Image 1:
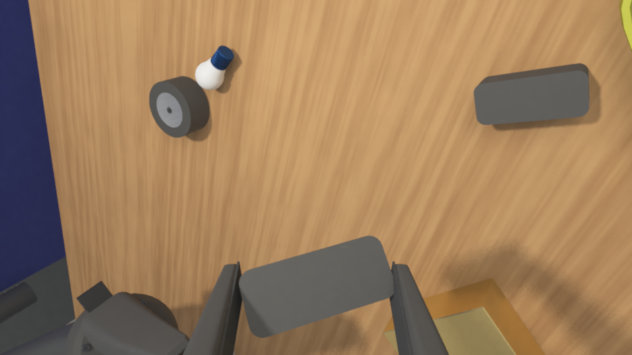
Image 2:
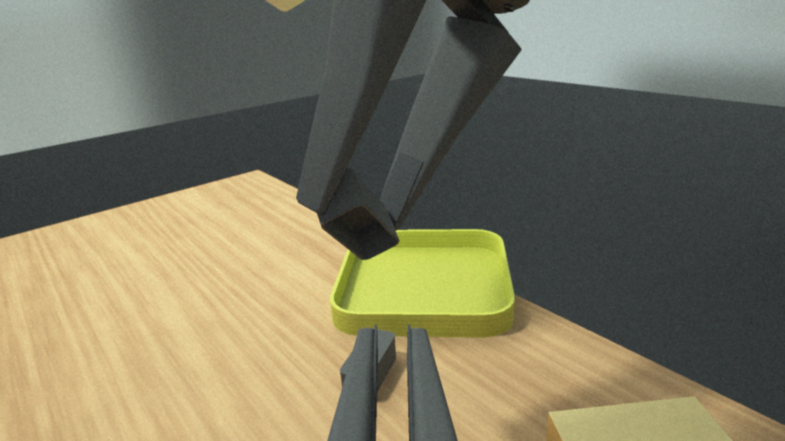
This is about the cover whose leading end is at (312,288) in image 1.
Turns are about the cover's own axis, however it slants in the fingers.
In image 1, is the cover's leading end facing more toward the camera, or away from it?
Away
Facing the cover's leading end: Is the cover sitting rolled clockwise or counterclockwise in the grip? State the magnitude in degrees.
16.8° clockwise
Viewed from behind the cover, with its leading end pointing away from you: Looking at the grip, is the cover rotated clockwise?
No
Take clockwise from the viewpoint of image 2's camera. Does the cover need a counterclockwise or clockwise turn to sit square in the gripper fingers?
Counterclockwise
